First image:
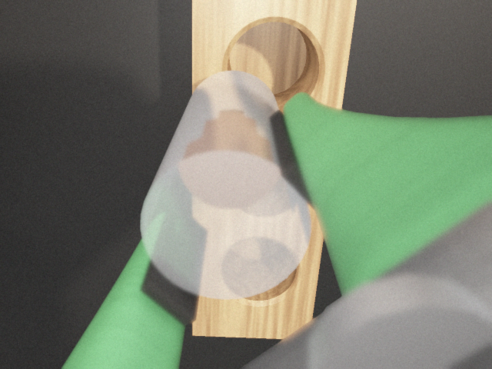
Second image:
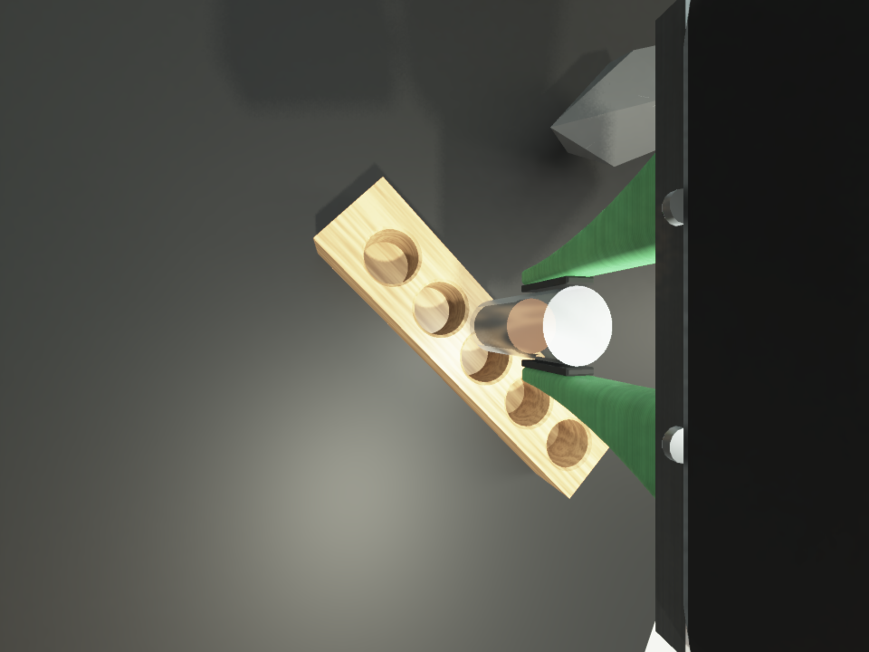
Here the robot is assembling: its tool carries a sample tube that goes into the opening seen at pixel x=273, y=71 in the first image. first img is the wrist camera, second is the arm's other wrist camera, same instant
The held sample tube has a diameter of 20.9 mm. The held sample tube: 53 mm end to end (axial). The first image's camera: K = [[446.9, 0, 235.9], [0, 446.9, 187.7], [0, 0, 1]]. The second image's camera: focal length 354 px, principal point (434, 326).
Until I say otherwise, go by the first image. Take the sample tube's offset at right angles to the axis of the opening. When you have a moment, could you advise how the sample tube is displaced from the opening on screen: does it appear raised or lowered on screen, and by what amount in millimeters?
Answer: Lowered, 8.9 mm

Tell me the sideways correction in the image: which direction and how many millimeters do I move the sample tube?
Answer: Right, 9.4 mm

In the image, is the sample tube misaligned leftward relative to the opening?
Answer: Yes

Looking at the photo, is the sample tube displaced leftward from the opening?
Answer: Yes
